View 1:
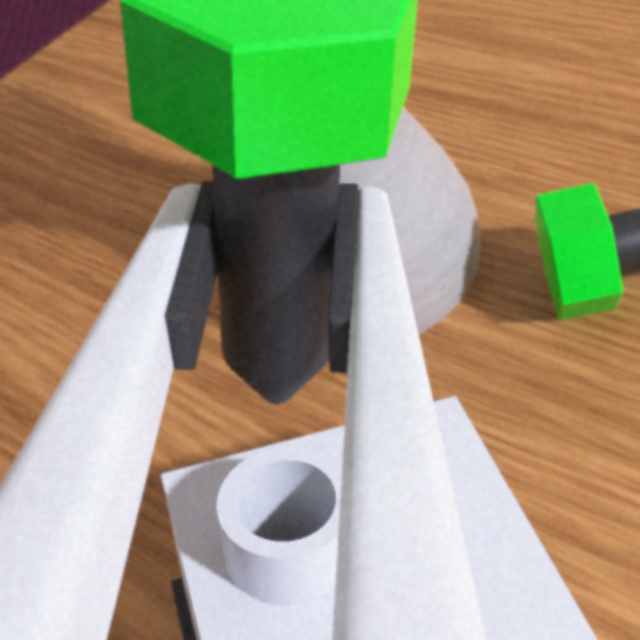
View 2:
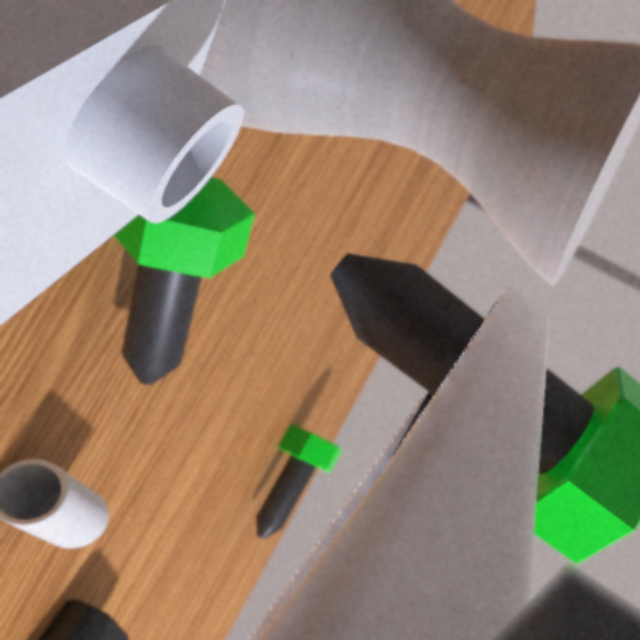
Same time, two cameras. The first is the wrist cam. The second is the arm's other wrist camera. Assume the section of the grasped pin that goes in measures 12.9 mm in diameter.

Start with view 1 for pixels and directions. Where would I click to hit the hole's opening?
(285, 499)
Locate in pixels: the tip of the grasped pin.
(277, 392)
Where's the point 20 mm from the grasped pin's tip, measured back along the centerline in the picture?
(276, 263)
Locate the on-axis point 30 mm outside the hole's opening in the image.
(272, 336)
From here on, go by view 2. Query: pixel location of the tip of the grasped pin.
(338, 263)
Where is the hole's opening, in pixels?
(197, 164)
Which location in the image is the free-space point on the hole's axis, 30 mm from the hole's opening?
(398, 306)
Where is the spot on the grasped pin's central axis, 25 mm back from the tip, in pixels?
(487, 378)
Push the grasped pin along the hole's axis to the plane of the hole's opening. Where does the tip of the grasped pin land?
(197, 164)
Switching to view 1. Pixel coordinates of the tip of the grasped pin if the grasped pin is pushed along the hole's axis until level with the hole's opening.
(285, 499)
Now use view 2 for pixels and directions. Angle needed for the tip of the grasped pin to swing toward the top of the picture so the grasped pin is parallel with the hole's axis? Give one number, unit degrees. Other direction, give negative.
-2.5
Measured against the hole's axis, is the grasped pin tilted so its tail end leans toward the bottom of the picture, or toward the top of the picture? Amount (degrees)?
2.5° down
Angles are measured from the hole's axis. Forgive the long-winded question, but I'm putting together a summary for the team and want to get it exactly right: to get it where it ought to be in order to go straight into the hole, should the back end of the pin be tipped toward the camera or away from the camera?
Toward
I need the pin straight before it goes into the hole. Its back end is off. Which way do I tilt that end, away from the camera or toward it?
Toward the camera.
